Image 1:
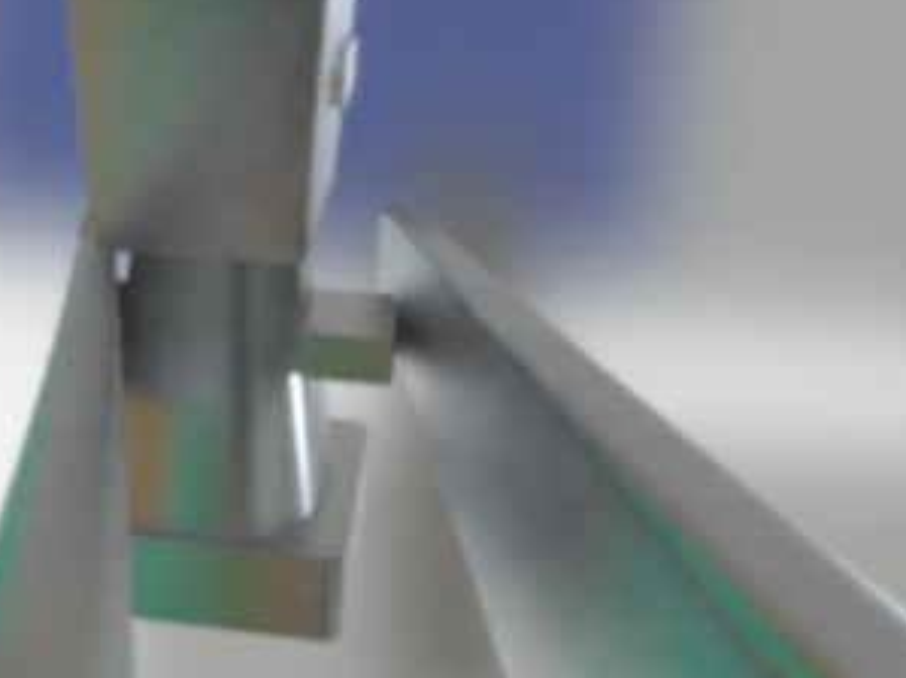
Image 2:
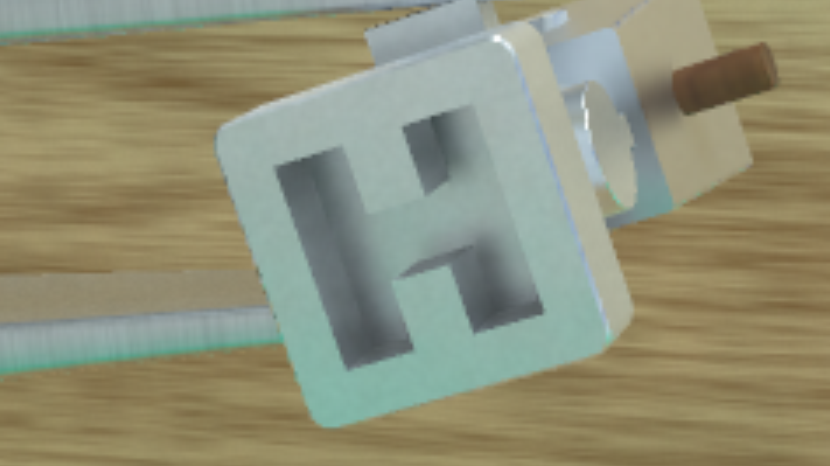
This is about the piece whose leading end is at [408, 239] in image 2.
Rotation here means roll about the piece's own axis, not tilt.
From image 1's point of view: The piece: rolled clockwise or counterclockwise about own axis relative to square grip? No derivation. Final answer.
Clockwise
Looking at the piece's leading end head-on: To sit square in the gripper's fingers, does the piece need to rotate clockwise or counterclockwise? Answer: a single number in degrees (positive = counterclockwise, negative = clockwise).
-14
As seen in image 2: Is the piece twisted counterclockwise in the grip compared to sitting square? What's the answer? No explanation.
Yes
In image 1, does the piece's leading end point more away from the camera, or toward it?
Away
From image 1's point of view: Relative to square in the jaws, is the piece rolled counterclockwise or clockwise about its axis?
Clockwise
